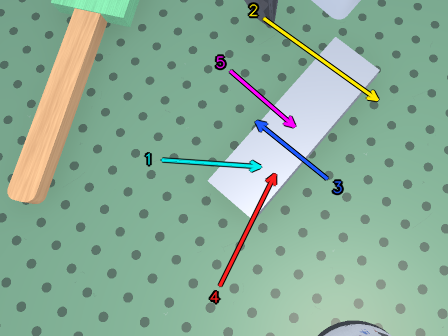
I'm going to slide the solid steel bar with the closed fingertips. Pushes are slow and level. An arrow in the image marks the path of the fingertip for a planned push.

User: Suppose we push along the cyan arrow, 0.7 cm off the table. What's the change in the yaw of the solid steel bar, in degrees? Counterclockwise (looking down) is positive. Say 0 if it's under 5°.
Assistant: 19
